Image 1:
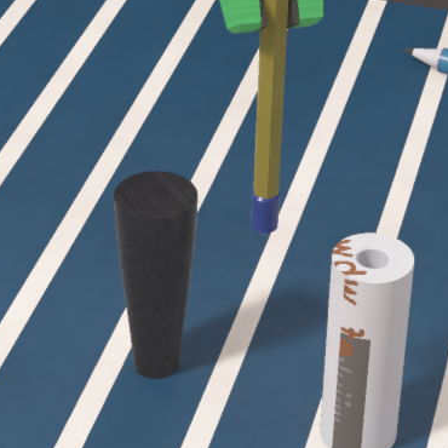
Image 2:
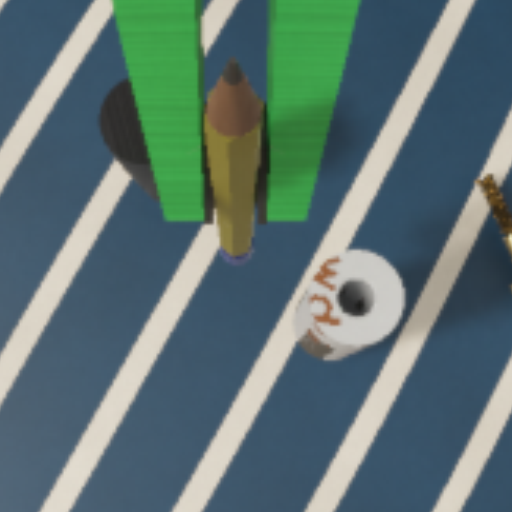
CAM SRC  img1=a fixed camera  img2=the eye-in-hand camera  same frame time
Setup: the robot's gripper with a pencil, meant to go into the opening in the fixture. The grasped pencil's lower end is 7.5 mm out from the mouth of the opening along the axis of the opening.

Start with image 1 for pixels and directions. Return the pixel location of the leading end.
[264, 228]
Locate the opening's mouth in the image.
[373, 257]
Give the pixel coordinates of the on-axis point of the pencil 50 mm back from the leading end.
[271, 75]
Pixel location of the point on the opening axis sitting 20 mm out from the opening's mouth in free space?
[378, 199]
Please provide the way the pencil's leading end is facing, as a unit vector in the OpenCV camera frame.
[-0.10, 0.81, 0.57]
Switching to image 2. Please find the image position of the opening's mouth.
[356, 297]
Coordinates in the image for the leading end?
[236, 249]
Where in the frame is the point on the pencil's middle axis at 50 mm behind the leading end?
[235, 208]
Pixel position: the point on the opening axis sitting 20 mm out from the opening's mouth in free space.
[368, 286]
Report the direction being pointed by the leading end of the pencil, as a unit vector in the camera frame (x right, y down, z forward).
[0.00, 0.20, 0.98]
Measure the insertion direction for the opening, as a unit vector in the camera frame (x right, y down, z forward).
[0.00, 0.23, 0.97]
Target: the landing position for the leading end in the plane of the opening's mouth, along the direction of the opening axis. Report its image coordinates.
[236, 255]
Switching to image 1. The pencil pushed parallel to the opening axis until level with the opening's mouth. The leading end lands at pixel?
[263, 250]
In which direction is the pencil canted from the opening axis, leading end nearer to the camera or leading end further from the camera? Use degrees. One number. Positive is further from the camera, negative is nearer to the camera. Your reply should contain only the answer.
+1
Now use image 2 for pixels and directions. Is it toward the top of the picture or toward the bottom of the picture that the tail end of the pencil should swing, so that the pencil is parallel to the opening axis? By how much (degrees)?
Up, 1°
